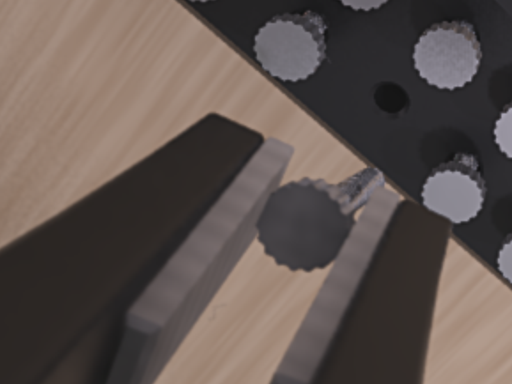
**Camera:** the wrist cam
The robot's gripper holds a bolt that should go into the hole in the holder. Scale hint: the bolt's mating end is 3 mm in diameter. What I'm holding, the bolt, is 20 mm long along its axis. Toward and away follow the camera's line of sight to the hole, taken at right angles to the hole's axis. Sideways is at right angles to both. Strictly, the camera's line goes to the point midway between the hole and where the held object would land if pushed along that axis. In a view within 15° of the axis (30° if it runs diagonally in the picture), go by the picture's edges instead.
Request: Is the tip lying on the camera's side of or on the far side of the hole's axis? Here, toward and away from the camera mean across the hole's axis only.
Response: camera's side
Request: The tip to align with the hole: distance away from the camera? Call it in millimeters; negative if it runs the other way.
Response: 5.0
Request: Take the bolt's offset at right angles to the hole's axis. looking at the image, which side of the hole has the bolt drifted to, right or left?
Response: right
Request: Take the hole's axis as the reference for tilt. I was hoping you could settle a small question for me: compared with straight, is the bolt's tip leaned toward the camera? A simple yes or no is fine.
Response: No
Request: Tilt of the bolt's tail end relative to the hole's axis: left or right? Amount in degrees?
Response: 8° left
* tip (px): (370, 181)
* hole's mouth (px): (389, 100)
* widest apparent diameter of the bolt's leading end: 31 px
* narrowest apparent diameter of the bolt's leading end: 30 px
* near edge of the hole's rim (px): (396, 88)
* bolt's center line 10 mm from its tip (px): (340, 202)
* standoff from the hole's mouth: 26.7 mm
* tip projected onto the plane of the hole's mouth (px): (427, 79)
